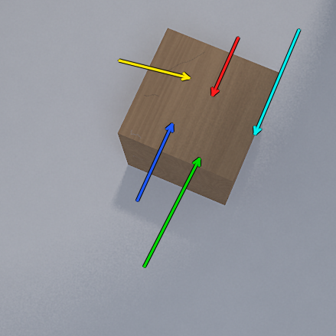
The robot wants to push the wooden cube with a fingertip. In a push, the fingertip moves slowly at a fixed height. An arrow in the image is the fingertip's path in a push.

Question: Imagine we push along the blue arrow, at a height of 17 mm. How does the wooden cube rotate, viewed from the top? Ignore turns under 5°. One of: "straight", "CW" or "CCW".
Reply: CW
